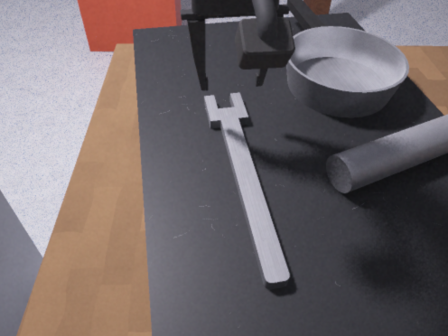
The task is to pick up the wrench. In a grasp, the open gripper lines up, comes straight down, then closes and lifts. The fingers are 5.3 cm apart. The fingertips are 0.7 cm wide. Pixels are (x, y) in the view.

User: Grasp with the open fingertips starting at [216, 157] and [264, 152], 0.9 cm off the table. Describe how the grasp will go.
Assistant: It's held firmly, and lifts cleanly.
